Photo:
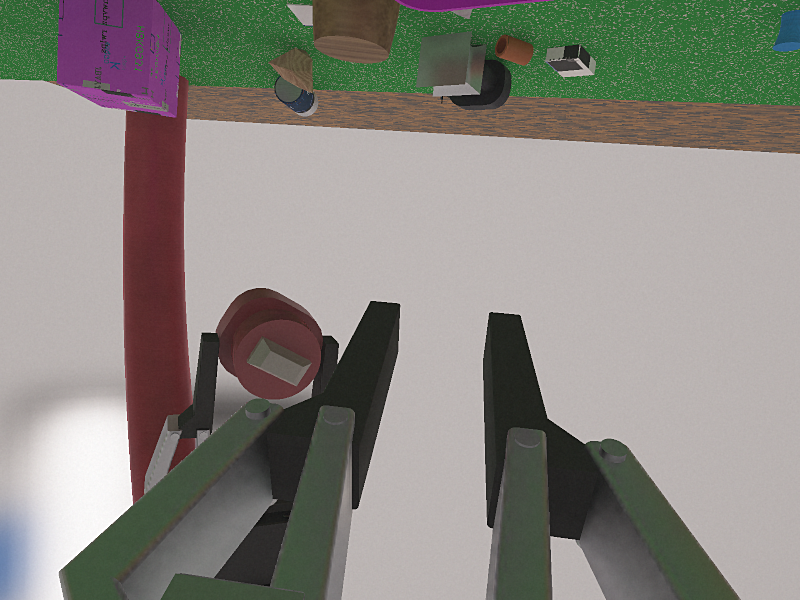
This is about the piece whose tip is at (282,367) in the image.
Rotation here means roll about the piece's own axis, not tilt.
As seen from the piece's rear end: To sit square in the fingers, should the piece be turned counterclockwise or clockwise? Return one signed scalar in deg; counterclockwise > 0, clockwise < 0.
-26

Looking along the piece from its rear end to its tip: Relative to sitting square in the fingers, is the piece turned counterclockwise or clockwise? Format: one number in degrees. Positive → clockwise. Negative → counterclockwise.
-26

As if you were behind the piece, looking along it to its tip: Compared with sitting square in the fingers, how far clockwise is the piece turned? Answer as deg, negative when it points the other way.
-26

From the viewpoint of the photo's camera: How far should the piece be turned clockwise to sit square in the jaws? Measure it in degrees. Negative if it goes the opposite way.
-26
